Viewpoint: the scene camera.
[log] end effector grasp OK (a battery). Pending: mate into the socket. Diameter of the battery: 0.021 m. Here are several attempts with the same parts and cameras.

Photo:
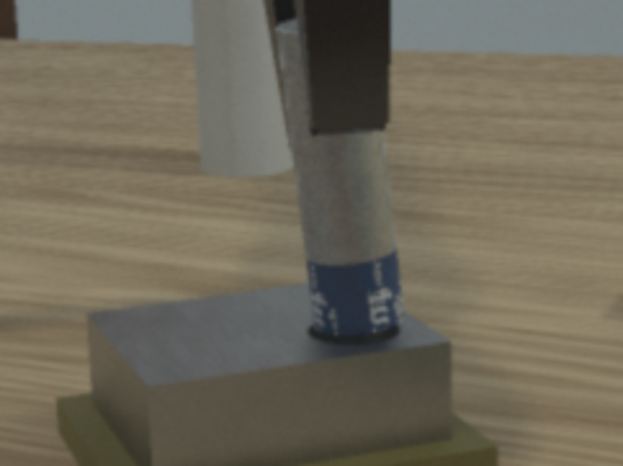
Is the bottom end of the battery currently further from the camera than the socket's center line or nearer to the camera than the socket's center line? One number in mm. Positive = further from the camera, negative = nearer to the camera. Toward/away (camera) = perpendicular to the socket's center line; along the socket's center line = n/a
4
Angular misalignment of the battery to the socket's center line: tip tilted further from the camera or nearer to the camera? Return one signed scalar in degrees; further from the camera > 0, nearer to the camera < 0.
2
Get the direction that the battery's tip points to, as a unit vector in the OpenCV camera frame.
[0.14, 0.96, 0.25]

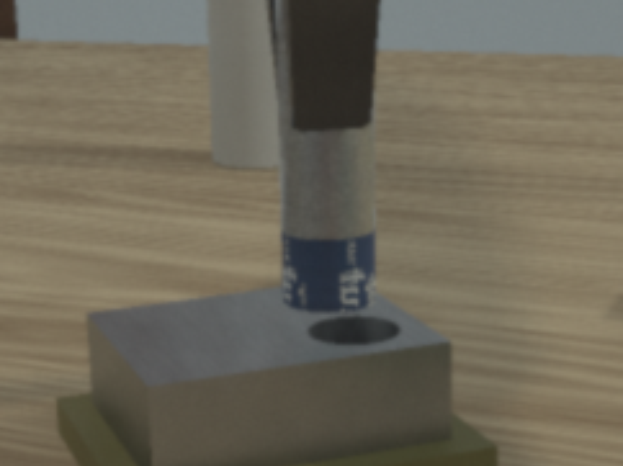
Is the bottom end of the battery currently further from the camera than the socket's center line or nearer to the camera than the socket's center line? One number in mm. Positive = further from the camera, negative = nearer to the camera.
-3
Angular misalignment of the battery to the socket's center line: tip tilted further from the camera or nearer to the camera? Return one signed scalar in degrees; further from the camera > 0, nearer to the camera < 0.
0
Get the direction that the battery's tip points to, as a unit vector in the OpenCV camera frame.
[0.04, 0.97, 0.24]

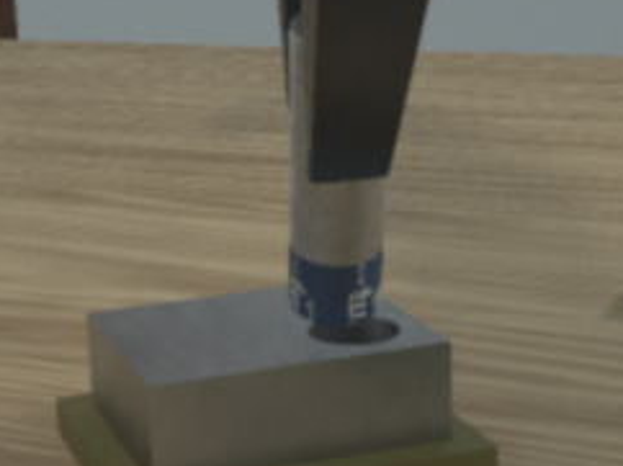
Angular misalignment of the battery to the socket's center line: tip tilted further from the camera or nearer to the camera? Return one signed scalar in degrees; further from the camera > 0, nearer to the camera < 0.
21
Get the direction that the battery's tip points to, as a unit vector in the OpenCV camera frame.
[0.03, 0.82, 0.57]
